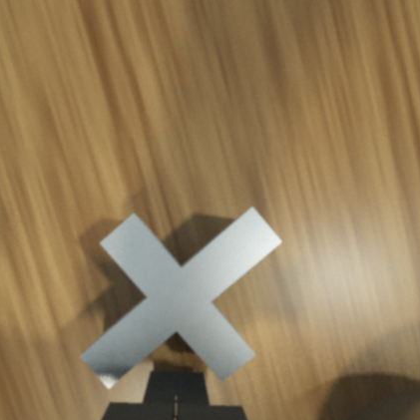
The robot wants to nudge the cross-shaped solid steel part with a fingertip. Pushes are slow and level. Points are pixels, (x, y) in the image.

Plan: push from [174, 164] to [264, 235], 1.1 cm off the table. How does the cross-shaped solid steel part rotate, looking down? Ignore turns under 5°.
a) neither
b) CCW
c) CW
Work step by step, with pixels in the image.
In the image, it goes mostly right.
The center of mass is at [179, 294].
The push's line passes above the center of mass.
Pushing right, above the center of mass, turns it clockwise.
Answer: c
